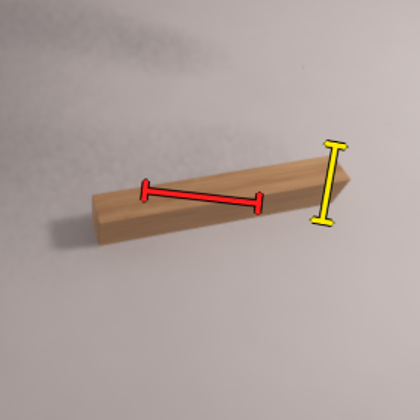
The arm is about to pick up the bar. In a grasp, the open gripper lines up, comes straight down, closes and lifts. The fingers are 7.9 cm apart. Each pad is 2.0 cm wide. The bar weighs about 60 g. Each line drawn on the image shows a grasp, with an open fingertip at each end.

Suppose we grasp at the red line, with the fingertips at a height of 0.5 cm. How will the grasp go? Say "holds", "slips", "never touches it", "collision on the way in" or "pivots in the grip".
collision on the way in
